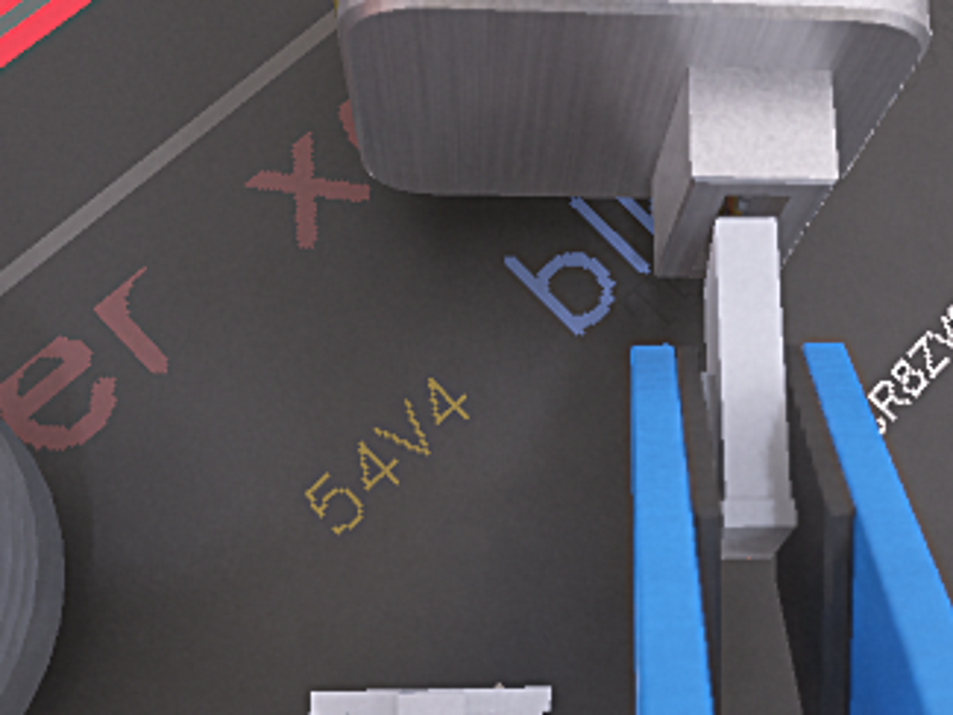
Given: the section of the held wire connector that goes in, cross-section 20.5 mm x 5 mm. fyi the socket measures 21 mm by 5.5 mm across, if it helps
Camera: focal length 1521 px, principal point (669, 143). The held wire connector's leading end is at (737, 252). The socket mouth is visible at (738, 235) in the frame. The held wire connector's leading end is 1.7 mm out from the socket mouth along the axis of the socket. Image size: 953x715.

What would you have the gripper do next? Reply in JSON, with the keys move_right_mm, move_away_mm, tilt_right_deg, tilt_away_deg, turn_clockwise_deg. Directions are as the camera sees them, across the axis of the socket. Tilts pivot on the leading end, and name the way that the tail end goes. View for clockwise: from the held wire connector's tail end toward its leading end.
{"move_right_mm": 0.1, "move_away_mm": 0.0, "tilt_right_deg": 0, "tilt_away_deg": 0, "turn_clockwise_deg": 5}
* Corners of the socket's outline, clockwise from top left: (725, 194), (791, 195), (749, 269), (692, 269)
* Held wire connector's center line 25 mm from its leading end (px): (749, 541)
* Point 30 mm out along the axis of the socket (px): (753, 583)
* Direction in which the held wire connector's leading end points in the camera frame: [-0.02, -0.93, 0.37]
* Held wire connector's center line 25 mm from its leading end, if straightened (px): (749, 541)
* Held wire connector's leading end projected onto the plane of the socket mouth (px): (736, 234)
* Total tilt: 0.2°
